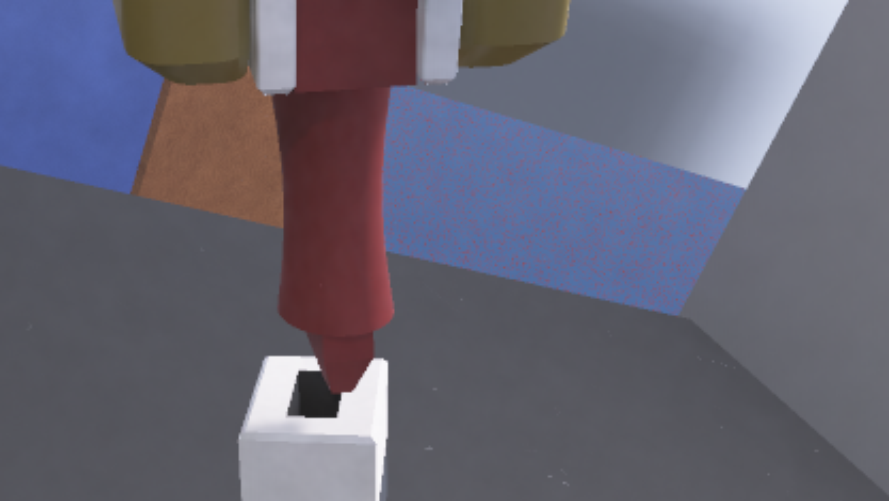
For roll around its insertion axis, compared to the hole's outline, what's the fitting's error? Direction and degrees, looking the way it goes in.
Counterclockwise 17°

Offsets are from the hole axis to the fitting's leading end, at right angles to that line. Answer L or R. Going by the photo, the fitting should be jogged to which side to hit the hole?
L

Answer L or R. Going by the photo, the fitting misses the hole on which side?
R

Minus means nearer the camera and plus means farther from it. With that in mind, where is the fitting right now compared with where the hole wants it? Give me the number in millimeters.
-3.4 mm

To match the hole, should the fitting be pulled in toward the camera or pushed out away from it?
Pushed out

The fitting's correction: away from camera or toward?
Away from the camera.
